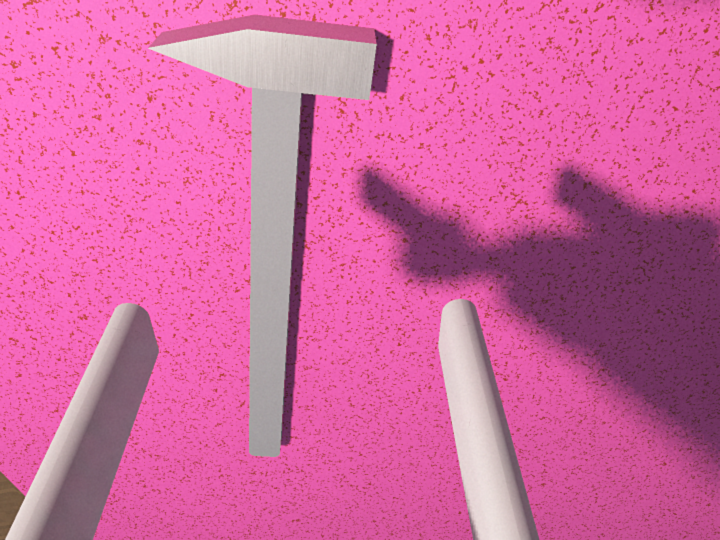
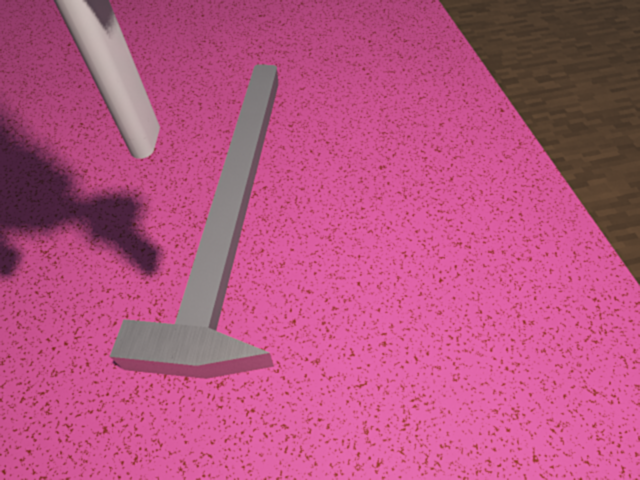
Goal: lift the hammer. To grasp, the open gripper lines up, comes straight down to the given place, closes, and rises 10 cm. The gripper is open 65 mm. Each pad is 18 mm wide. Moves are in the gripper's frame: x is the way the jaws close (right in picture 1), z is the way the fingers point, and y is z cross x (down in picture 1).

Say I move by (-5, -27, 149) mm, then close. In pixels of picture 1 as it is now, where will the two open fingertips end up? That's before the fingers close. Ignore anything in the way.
(223, 28) and (385, 28)

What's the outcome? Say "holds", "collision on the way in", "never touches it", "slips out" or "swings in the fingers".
collision on the way in

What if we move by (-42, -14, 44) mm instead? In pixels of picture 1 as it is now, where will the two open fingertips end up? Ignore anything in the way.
(30, 184) and (270, 182)

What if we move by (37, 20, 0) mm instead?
(319, 387) and (579, 383)

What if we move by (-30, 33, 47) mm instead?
(119, 308) and (320, 305)

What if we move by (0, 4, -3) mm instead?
(154, 350) and (439, 346)
